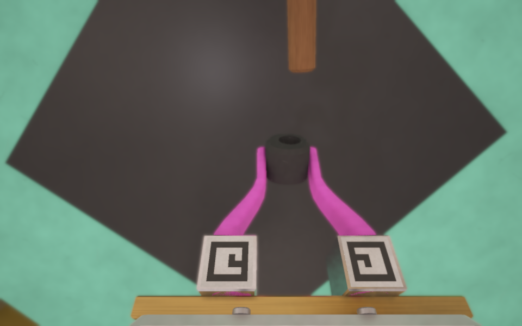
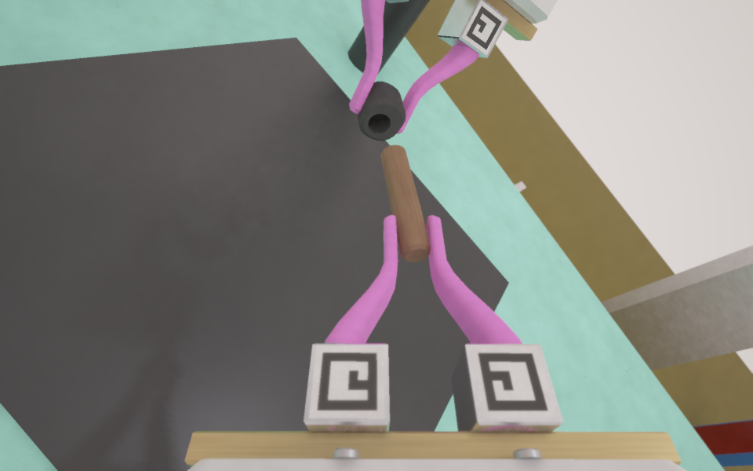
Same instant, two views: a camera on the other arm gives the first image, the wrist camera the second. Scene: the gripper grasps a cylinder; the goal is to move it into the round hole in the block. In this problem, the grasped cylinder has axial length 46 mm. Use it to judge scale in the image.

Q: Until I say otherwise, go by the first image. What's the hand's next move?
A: Swing the cylinder's tail end 4° to the right and 3° nearer to the camera, pivoting on its tip. Move the cylinder 3 mm to the left and 6 mm further from the camera. Then slide it straight in.
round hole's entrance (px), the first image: (289, 139)
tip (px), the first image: (301, 71)
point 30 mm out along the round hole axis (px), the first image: (293, 68)
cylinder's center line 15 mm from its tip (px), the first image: (301, 25)
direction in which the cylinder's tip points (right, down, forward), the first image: [0.07, 0.91, 0.41]
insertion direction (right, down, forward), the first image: [0.00, 0.88, 0.47]
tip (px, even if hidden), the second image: (393, 152)
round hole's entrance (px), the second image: (379, 123)
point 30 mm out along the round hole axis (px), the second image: (388, 167)
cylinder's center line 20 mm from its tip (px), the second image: (402, 192)
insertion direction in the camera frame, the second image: [-0.11, -0.75, 0.65]
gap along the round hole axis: 30 mm
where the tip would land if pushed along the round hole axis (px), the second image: (383, 109)
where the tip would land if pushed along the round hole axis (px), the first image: (296, 146)
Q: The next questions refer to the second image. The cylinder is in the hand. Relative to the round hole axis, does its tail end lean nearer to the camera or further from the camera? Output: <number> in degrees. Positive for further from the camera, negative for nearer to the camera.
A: 5
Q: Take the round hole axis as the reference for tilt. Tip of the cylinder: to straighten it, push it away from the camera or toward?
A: Away
